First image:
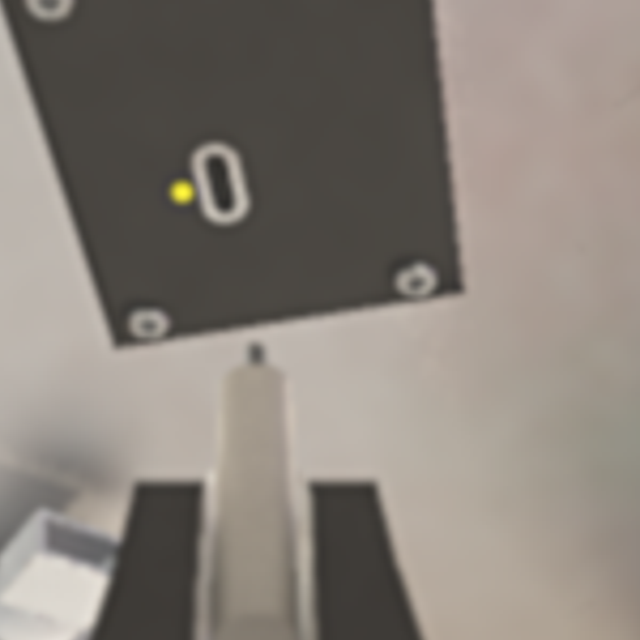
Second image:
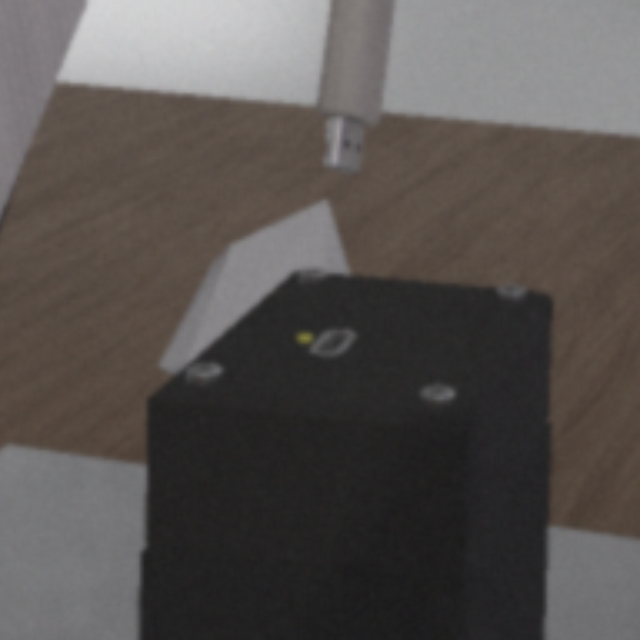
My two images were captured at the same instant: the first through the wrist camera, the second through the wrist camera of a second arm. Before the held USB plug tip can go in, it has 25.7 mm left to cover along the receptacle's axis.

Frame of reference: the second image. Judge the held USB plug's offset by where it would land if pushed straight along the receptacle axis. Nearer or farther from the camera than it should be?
nearer
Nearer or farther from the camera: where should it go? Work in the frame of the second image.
farther
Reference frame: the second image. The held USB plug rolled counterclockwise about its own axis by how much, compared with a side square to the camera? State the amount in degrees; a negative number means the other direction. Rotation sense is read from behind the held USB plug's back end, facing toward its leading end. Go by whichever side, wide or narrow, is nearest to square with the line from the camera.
-25
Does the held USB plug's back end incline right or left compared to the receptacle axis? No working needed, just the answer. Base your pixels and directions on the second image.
Right
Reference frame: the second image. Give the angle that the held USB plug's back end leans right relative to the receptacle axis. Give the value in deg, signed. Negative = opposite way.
6
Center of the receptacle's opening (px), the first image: (220, 184)
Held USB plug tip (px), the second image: (341, 170)
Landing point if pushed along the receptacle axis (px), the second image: (336, 354)
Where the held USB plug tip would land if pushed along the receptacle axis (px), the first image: (244, 212)
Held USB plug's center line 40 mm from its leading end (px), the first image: (255, 601)
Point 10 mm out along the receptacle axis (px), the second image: (335, 272)
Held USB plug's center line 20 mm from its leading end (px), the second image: (360, 25)
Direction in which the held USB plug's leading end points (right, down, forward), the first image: [0.00, -0.52, 0.85]
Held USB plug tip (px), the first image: (255, 378)
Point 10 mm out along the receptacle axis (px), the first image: (223, 245)
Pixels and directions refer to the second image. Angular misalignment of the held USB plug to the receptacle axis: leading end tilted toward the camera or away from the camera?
Toward
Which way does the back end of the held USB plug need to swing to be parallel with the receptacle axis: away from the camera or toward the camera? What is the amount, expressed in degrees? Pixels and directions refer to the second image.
Toward, 18°
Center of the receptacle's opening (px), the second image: (333, 342)
